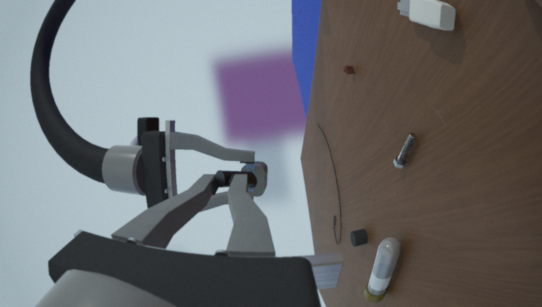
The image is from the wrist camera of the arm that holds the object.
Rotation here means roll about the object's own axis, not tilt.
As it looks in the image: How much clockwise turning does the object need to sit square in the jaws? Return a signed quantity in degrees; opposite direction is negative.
10
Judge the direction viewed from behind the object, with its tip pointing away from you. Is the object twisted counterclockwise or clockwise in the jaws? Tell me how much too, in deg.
10° counterclockwise
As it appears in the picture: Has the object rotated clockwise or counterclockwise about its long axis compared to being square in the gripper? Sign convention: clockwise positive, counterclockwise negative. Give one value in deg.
-10
